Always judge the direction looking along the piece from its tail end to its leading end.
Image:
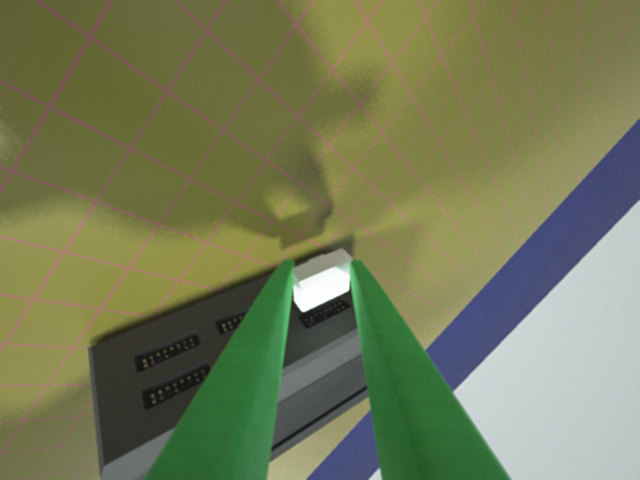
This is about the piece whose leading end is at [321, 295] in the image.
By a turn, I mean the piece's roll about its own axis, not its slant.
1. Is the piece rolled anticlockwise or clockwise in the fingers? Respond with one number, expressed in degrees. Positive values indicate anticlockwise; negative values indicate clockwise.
+31.6
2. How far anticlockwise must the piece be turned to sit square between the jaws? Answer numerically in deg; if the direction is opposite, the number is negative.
-31.6
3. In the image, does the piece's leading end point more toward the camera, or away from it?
Away
